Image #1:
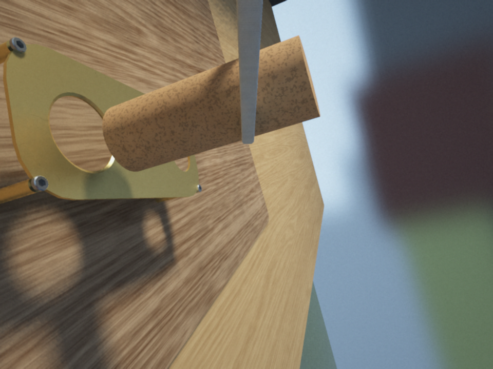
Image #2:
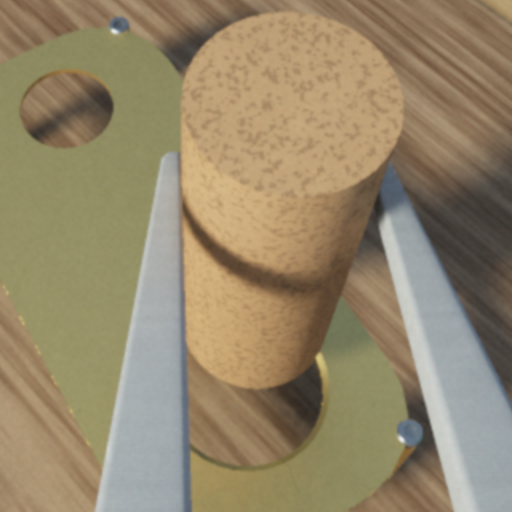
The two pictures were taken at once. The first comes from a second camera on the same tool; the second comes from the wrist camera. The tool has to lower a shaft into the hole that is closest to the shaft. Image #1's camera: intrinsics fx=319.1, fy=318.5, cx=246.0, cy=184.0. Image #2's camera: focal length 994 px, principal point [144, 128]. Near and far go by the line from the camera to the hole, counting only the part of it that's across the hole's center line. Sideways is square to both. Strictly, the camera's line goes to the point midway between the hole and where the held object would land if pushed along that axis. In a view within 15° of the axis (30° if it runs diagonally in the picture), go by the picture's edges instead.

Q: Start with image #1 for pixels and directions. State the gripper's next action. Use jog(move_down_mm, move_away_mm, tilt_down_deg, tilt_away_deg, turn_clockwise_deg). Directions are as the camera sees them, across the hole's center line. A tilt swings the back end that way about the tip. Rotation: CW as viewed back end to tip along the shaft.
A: jog(-7.8, -4.0, 0, 0, 0)
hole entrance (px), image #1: [86, 133]
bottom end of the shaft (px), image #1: [127, 139]
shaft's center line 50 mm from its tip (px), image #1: [238, 101]
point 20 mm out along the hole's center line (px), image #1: [125, 118]
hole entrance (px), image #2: [244, 383]
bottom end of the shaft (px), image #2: [253, 316]
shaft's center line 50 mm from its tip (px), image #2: [274, 196]
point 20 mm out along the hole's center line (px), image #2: [249, 350]
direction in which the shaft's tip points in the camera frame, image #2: [0.03, 0.52, 0.85]
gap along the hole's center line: 14.3 mm
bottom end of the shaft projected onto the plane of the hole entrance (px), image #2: [249, 341]
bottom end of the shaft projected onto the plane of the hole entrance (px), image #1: [100, 148]
